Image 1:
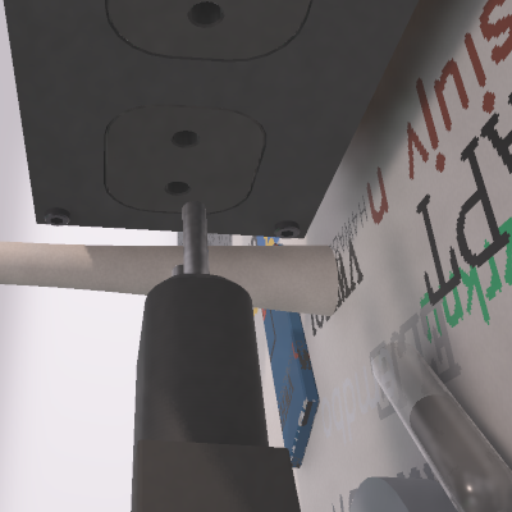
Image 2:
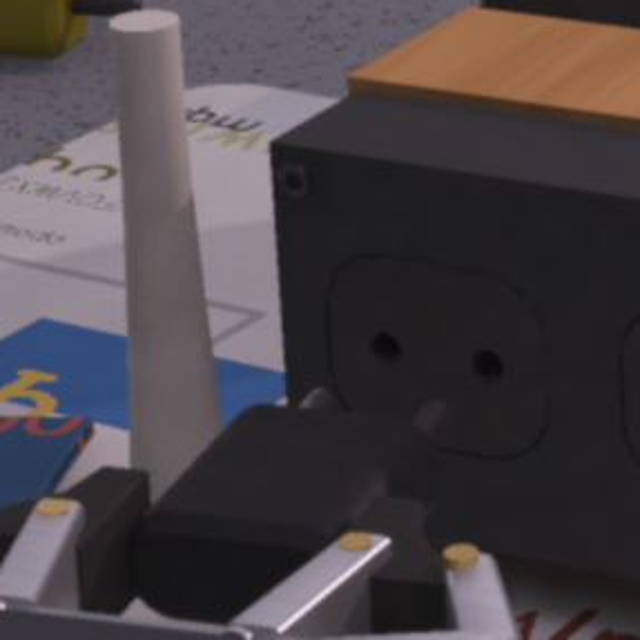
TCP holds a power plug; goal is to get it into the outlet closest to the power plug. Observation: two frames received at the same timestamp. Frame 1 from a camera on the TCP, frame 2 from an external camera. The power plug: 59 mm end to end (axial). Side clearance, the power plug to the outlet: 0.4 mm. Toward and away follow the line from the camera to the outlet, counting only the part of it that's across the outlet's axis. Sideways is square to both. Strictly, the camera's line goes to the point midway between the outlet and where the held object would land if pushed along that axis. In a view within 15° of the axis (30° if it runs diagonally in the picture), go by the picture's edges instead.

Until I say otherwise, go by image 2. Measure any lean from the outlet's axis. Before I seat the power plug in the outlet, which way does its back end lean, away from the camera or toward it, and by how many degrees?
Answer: Toward the camera, by 9 degrees.

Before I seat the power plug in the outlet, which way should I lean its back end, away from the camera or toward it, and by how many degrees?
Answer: Away from the camera, by 9 degrees.

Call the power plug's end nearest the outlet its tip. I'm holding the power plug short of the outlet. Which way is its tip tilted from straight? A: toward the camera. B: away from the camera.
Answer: B

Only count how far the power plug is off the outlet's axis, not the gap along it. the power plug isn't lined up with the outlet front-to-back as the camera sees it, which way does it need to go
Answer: forward, toward the camera

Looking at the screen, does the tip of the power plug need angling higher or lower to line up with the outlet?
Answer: Lower

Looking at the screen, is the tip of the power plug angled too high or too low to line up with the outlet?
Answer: Too high

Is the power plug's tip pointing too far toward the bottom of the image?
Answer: No

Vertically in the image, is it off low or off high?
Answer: Low

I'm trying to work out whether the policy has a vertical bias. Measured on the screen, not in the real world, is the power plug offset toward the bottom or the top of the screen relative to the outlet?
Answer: Bottom
